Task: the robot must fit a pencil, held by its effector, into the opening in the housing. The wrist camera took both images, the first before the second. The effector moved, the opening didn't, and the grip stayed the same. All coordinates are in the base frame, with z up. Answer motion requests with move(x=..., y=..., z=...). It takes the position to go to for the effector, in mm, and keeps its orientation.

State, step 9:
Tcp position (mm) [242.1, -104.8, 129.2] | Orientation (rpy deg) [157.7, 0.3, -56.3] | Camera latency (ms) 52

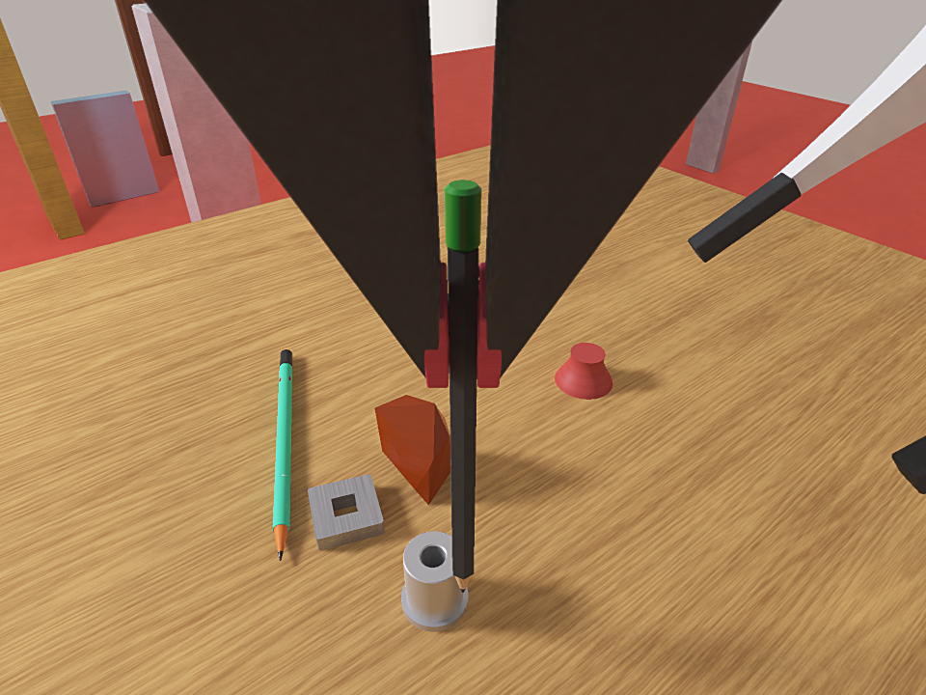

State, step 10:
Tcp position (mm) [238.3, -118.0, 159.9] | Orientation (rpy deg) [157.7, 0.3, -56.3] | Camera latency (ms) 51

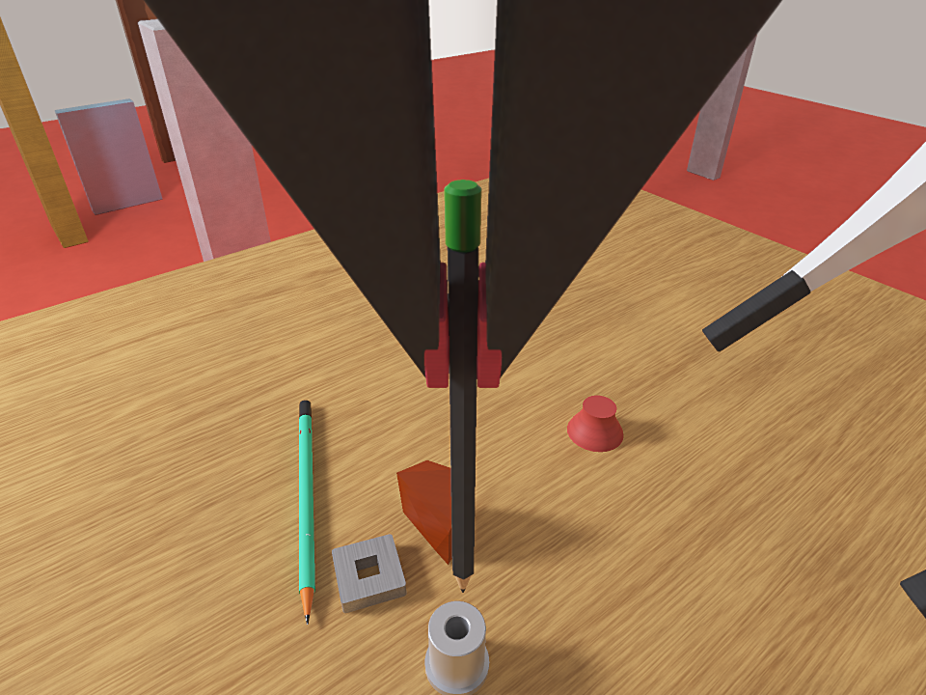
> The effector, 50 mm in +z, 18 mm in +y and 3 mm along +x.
move(x=241.3, y=-100.0, z=209.9)
